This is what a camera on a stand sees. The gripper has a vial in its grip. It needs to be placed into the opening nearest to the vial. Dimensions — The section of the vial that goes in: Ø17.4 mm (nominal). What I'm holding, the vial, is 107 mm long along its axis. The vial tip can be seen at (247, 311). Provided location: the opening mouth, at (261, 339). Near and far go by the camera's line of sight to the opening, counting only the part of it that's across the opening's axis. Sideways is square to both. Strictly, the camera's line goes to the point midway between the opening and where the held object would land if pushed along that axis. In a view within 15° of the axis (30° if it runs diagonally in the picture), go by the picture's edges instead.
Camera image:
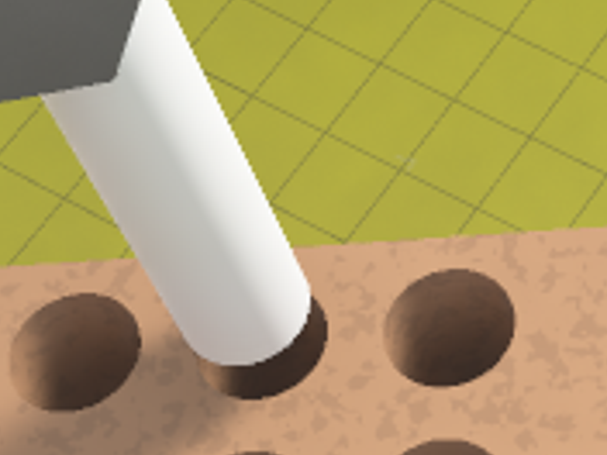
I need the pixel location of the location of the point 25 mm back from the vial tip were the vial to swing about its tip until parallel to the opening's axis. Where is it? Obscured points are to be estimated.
(196, 219)
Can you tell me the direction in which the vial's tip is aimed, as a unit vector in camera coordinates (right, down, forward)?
[0.05, 0.55, 0.84]
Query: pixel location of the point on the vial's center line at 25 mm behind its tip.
(196, 219)
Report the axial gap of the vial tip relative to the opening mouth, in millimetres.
8.3
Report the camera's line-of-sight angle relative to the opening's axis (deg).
31
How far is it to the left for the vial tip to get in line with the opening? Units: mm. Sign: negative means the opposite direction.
0.1
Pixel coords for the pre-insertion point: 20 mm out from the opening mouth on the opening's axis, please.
(223, 269)
